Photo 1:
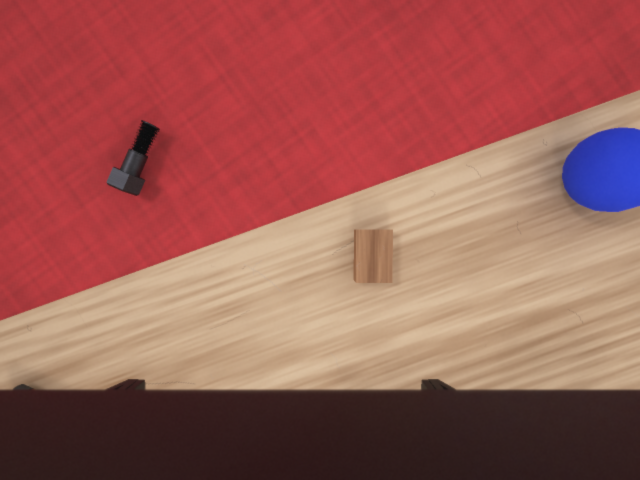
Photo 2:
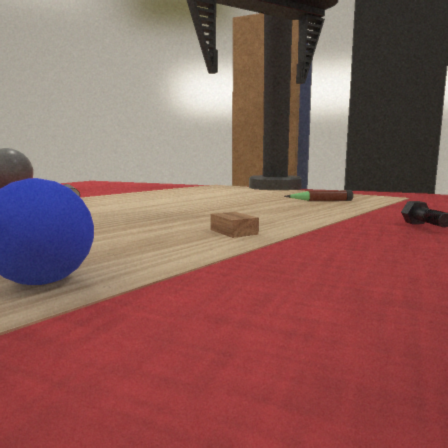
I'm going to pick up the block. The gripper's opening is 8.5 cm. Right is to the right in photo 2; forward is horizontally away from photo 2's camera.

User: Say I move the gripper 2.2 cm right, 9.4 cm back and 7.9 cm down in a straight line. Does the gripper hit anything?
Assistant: No
